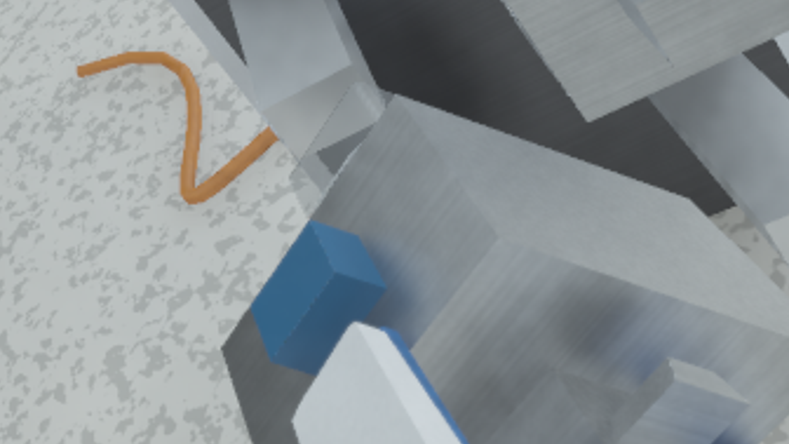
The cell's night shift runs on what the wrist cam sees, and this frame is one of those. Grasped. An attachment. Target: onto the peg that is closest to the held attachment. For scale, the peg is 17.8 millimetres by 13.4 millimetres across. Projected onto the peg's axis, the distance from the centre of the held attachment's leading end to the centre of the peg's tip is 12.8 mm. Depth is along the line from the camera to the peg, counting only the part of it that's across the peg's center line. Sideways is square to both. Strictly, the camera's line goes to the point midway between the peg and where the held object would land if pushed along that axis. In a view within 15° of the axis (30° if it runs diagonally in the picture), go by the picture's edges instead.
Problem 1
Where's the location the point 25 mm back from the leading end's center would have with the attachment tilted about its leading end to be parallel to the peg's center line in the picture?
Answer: (409, 256)

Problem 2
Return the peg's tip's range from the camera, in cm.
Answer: 20.7 cm

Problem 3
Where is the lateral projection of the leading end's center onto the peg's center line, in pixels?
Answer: (342, 159)

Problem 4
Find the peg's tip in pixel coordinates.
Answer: (325, 113)

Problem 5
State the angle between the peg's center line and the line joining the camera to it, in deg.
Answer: 39

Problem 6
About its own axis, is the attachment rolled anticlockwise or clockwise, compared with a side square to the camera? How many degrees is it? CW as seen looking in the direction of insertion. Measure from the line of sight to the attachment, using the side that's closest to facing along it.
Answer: 34° anticlockwise

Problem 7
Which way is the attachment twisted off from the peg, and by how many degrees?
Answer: Counterclockwise, 30°

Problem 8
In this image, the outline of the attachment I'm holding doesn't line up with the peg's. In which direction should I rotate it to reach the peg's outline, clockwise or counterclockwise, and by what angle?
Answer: Clockwise, 30°.

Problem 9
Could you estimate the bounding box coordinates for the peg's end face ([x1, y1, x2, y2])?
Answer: [260, 64, 390, 160]

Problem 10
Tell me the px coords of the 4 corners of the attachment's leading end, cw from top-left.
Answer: (353, 78), (447, 111), (375, 211), (285, 181)

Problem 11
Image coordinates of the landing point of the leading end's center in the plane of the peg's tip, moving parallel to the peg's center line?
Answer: (346, 101)

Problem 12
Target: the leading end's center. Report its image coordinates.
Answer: (364, 147)

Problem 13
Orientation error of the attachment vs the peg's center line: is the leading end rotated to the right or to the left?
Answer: left

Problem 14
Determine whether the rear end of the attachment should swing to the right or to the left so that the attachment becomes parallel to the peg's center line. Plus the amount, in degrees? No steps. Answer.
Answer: 6° left

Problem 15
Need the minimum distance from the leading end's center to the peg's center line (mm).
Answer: 4.3
